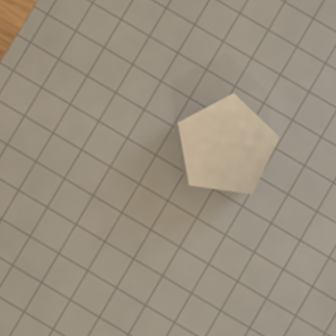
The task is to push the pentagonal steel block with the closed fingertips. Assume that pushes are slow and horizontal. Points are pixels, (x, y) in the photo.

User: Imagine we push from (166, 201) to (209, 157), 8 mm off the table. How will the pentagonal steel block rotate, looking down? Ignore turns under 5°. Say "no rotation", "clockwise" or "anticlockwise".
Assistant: no rotation
